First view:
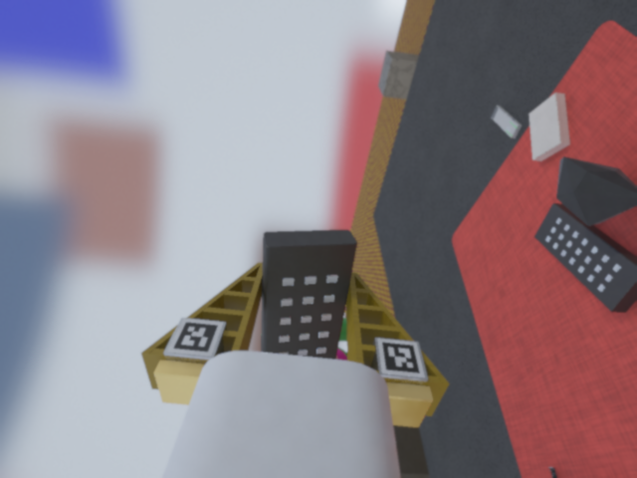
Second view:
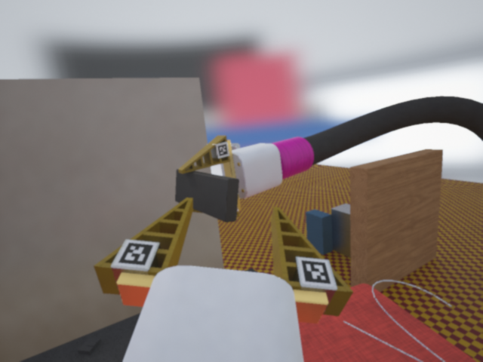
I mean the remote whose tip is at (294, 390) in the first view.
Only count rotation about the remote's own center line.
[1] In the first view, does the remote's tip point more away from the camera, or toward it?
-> away

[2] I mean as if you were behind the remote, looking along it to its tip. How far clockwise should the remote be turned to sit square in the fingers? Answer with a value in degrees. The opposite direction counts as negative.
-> 16

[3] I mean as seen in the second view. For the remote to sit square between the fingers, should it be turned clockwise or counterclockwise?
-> counterclockwise

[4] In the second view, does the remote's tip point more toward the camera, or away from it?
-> toward

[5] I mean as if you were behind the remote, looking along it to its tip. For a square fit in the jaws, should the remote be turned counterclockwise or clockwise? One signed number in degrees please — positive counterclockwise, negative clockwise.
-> -16
